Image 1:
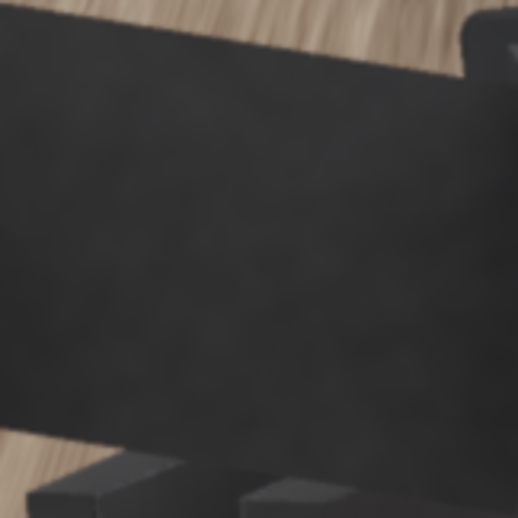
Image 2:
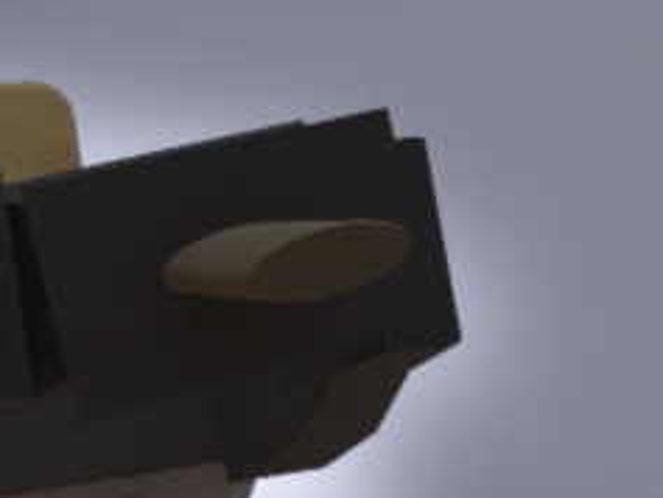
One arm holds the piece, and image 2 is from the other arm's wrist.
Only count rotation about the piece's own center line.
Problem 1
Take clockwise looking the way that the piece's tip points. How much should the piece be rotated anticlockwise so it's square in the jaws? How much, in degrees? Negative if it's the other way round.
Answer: 9

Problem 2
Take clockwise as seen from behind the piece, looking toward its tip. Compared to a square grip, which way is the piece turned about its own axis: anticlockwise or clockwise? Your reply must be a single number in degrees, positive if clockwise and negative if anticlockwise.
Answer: 9

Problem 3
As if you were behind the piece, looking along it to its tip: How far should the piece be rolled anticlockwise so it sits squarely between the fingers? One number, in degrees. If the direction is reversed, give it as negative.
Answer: 9

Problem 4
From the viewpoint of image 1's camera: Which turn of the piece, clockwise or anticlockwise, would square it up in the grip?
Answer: anticlockwise
